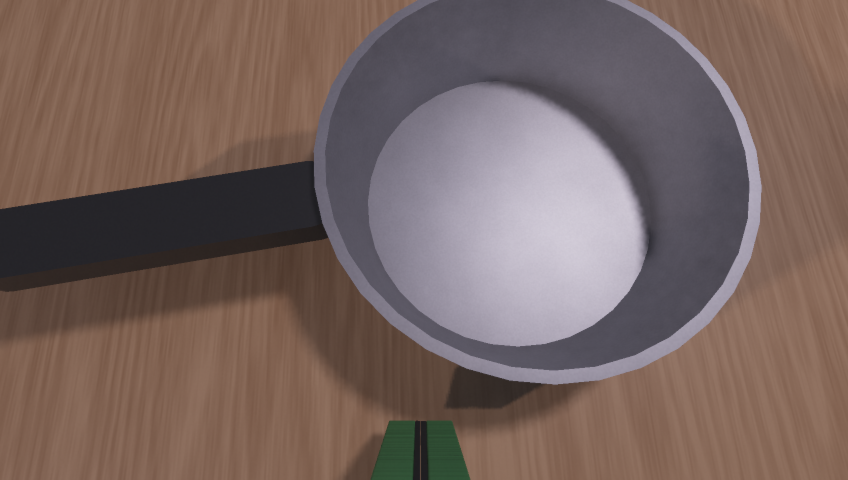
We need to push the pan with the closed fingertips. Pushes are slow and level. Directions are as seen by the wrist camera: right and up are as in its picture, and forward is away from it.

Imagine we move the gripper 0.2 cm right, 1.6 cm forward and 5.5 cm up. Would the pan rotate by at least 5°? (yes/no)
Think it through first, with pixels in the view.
The push goes from [420, 438] to [427, 265].
In the view, it goes mostly up.
The center of mass is at [494, 192].
The push's line passes left of the center of mass.
Pushing up, left of the center of mass, turns it clockwise.
Answer: yes
